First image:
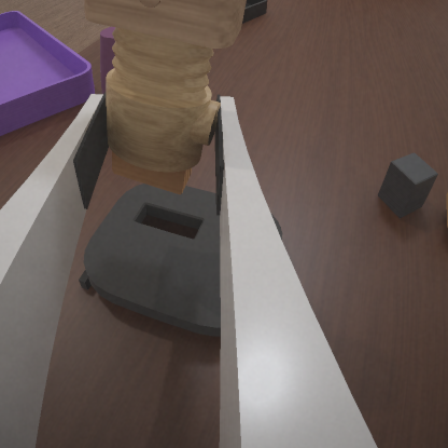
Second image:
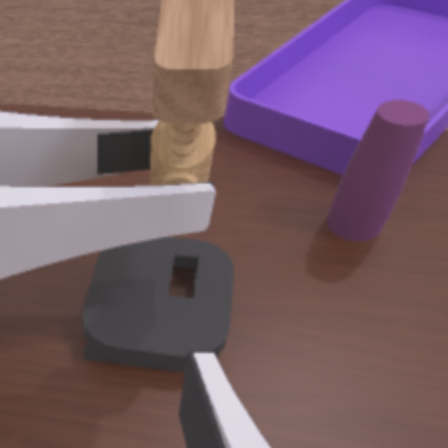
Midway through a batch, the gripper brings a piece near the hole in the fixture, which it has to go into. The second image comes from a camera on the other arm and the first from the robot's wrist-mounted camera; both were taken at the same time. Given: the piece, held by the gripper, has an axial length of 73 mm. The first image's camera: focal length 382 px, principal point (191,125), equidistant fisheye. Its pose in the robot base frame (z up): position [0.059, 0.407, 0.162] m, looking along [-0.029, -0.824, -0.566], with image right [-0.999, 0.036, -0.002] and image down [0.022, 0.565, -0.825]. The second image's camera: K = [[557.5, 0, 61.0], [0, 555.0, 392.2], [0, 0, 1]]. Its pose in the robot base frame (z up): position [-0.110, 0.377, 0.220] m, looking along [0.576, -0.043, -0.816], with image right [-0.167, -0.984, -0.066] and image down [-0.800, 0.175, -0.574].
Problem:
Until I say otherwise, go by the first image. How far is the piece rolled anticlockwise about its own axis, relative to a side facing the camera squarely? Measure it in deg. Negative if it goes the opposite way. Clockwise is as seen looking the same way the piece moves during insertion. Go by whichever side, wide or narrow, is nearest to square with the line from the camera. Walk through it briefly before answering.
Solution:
Across its tip, its midline runs from (120,165) to (184,185)
Square to the camera, that would run from (116,172) to (186,177)
So it's rolled about 19° clockwise
So: -19

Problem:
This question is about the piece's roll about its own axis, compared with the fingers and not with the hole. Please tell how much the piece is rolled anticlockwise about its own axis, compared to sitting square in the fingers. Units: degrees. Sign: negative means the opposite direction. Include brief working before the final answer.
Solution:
Across its tip, its midline runs from (120,165) to (184,185)
Square in the fingers, that would run from (117,171) to (186,179)
So it's rolled about 15° clockwise
So: -15

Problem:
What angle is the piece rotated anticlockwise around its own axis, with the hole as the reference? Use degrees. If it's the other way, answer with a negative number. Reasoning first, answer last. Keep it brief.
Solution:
Across its tip, its midline runs from (120,165) to (184,185)
Matched to the hole, that would run from (120,163) to (183,186)
So it's rolled about 3° anticlockwise
So: 3

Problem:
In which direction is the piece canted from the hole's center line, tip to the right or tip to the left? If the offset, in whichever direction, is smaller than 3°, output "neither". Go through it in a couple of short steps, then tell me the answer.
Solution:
Tip at (151,175)
50 mm back along its center line: (161,40)
If it were straight, that would be at (140,36)
The difference has a component of 20.5 px to the right
At about 3.71 px/mm, that's 20.5 / 3.71 = 5.5 mm
Its back end leans asin(5.5 / 50) = 6° that way, so its tip points to the left
So: left

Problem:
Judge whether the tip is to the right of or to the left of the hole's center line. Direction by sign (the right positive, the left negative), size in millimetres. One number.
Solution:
-5.0

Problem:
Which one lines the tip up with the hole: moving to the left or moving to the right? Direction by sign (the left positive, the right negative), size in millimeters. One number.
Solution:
-5.0

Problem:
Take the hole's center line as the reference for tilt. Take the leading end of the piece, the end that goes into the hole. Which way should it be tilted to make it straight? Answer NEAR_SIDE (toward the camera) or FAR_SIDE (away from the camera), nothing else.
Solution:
NEAR_SIDE

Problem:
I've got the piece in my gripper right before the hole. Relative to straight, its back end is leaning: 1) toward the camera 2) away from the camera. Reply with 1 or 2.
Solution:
1

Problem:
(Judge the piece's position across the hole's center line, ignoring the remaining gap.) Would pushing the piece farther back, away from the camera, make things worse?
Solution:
No
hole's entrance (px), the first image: (168,220)
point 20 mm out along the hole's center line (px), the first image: (166,184)
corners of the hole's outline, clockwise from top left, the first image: (145,203), (203,219), (194,238), (134,220)
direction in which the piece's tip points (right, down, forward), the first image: [-0.12, 0.79, 0.60]
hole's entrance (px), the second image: (183,275)
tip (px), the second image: (174,214)
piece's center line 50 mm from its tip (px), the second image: (187,99)
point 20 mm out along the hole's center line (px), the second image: (189,239)
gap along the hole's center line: 29.9 mm
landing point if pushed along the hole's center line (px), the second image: (168,270)
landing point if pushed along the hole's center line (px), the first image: (157,231)
